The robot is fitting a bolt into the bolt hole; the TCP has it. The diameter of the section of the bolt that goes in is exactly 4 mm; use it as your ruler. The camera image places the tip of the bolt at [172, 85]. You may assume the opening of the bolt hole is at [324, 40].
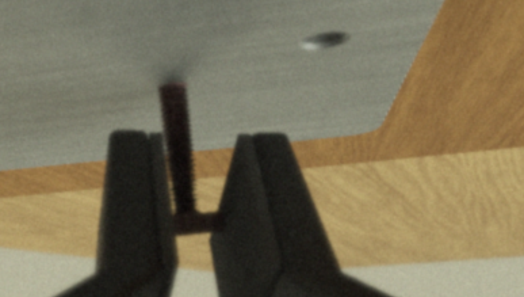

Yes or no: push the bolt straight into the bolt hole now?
No. Swing the bolt's back end 2.1° to the left and 6.7° toward the viewer, pivoting on its tip. Shift the bolt 17.9 mm to the right and 9.3 mm toward the viewer. Then guide it straight in.
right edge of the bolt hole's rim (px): [345, 38]
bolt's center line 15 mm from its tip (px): [184, 200]
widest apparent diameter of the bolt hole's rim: 44 px
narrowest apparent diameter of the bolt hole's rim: 13 px
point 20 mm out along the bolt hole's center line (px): [337, 217]
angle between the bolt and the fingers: 41.0°
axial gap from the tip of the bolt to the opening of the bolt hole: 0.4 mm
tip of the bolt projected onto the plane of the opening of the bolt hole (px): [172, 82]
